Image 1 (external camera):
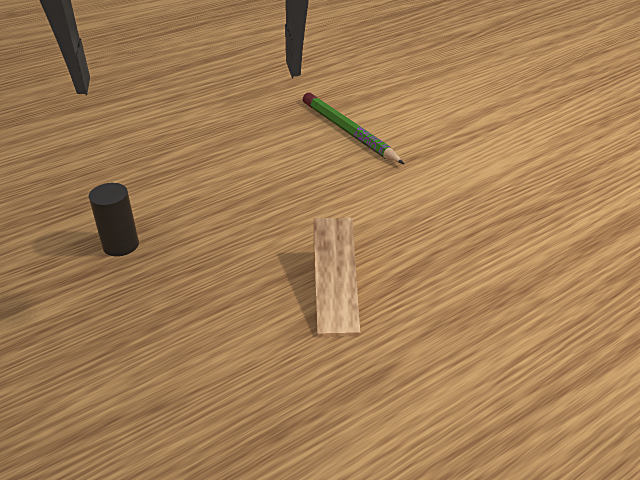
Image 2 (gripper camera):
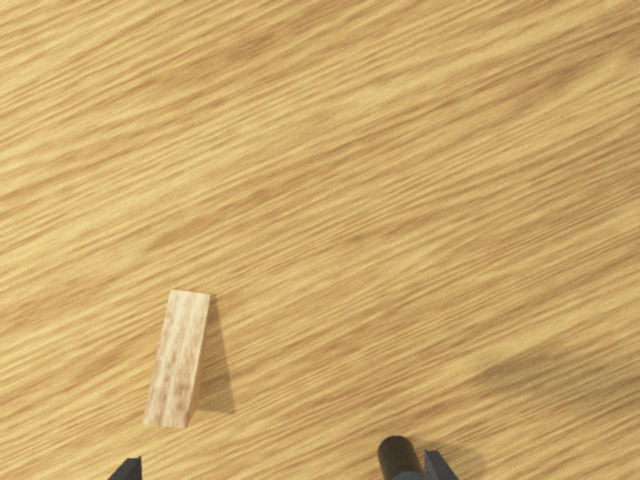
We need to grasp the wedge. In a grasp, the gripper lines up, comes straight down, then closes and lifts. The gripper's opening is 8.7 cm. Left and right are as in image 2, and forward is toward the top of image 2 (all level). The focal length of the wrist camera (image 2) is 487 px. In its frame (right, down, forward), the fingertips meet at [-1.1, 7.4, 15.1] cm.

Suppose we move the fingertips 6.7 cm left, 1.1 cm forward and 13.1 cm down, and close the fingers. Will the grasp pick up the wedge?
Yes

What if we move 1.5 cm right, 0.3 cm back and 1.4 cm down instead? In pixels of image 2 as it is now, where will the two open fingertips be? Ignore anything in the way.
[202, 468] and [459, 461]

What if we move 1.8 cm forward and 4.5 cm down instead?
[180, 374] and [398, 370]

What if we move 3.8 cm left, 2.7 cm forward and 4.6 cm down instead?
[84, 352] and [303, 347]

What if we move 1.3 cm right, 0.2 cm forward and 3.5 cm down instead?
[208, 426] and [436, 420]

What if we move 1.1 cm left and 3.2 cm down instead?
[141, 433] and [374, 428]

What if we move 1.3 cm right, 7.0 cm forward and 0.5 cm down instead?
[185, 255] and [466, 250]
